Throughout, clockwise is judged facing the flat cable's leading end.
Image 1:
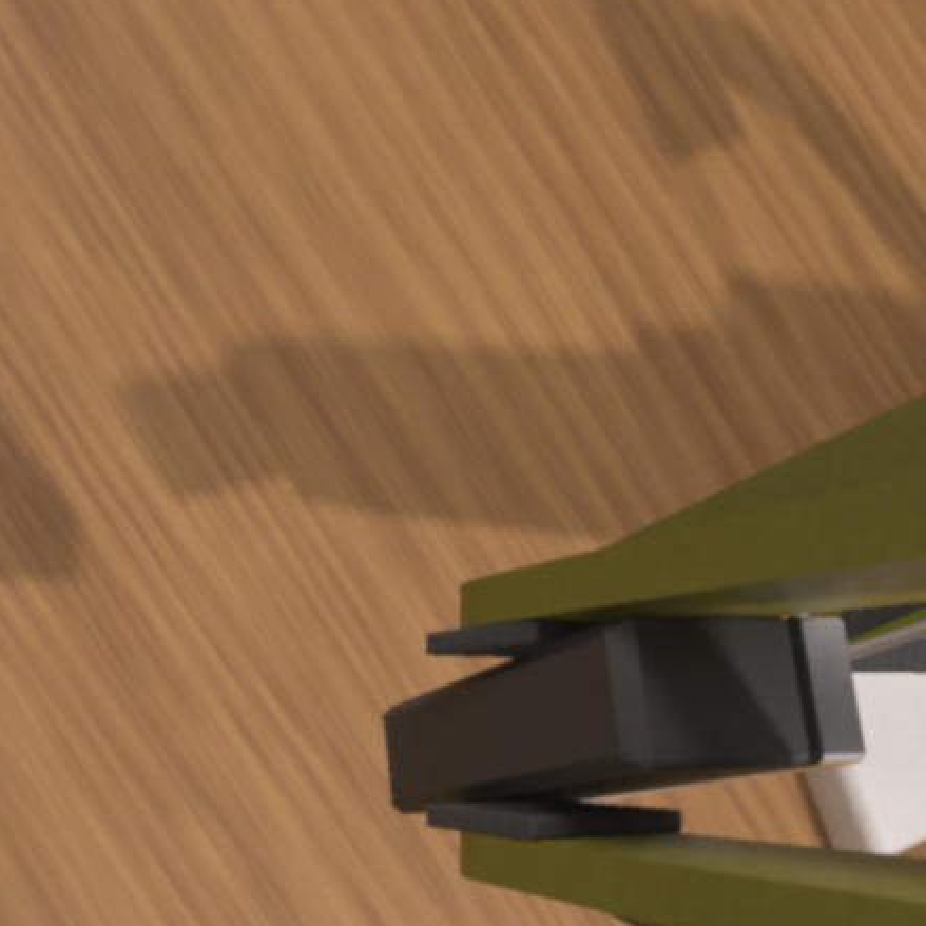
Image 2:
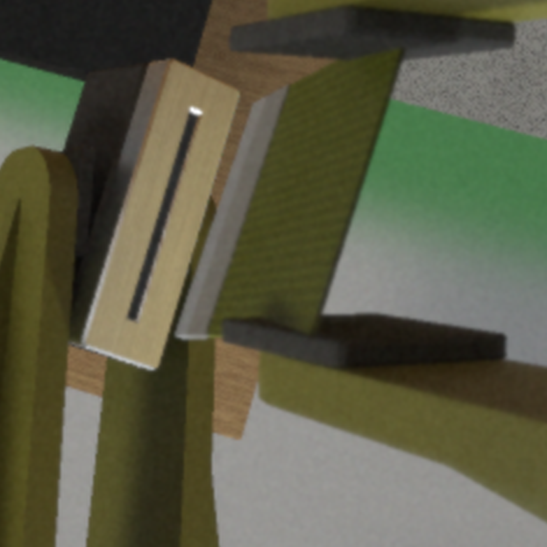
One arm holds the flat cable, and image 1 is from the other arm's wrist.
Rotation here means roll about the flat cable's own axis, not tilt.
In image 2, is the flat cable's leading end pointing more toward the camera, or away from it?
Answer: away
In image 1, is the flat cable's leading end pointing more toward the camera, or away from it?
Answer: toward
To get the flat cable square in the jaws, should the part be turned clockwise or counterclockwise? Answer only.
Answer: clockwise
